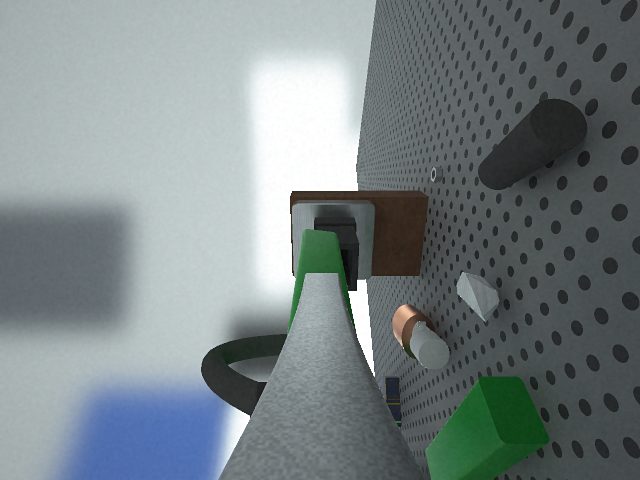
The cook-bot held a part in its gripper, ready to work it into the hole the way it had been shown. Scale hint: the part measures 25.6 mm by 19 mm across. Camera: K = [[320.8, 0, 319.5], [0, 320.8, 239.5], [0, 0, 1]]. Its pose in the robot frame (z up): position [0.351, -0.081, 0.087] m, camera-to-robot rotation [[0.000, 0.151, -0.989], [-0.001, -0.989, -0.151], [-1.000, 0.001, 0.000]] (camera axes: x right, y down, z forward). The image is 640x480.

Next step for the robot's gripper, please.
Swing the part's tail end 2 deg away from the viewer, pivoting on its tip. Turn it 7 deg anticlockwise, as seen from its tail end. Move the part 11.1 mm to the right and 21.7 mm away from the viewer. Then guide it straight in.

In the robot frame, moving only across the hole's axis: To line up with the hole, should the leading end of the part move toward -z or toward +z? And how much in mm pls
12.5 mm -z

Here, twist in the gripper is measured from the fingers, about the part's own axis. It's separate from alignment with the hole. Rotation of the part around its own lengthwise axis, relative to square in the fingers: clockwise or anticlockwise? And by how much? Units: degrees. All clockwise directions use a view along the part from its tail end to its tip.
7 deg clockwise

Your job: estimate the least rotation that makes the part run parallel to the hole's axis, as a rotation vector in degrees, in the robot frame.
[0, 0, -2]

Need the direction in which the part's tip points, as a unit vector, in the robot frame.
[-0.99, 0.16, 0.01]

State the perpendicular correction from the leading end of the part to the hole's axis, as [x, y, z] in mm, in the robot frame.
[-4.2, -20.5, -12.5]
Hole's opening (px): [337, 268]
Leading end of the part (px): [317, 252]
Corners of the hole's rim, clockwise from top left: [322, 249], [352, 249], [351, 285], [322, 285]
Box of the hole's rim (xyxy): [322, 249, 352, 285]
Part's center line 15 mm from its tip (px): [317, 262]
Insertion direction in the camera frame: [0.00, -0.35, 0.94]
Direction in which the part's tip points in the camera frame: [-0.01, -0.31, 0.95]
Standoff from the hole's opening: 24.4 mm
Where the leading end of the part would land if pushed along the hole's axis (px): [317, 237]
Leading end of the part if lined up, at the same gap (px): [339, 286]
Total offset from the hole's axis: 24.4 mm
